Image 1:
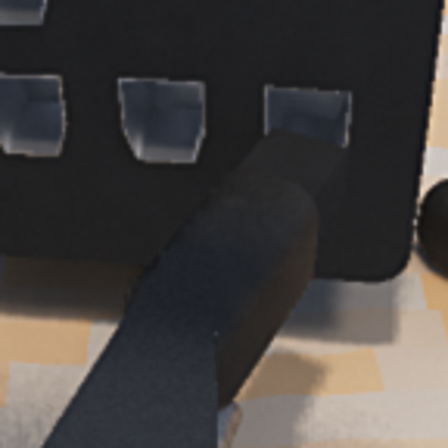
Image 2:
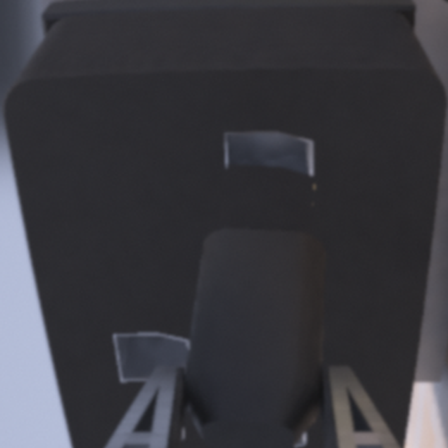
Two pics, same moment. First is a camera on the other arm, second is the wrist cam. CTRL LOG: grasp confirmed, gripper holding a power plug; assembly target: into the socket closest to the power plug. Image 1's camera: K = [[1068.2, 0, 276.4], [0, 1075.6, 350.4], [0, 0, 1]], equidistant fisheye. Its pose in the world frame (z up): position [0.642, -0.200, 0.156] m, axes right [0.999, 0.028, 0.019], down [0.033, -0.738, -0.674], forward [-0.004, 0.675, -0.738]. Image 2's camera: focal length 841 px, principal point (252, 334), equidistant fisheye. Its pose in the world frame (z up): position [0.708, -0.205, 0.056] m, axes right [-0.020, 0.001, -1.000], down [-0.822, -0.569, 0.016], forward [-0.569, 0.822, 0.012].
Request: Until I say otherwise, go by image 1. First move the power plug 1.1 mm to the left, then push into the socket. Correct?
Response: Not yet. Swing the power plug's rear end 18 deg to the right and 4 deg away from the viewer, pivoting on its tip. Then make that move, and slide it straight in.
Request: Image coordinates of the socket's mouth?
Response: (306, 131)
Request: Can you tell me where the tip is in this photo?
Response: (307, 177)
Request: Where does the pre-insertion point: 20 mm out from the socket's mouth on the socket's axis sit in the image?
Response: (296, 210)
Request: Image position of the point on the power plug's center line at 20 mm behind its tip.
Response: (254, 249)
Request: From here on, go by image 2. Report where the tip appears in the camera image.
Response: (270, 189)
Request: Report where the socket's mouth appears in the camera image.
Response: (269, 164)
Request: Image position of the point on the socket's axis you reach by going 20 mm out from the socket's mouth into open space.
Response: (271, 218)
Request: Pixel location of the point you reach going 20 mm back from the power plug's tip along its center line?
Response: (262, 280)
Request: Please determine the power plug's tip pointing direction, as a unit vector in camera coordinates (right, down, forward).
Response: [0.08, -0.83, 0.55]
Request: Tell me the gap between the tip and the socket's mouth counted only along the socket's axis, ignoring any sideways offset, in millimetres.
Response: 12.0
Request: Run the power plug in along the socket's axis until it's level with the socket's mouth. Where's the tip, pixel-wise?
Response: (269, 159)
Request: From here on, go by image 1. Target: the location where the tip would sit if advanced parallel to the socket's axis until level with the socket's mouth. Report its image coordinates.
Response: (313, 132)
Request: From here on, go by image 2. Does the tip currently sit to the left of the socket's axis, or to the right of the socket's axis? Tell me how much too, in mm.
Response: 0.1 mm right
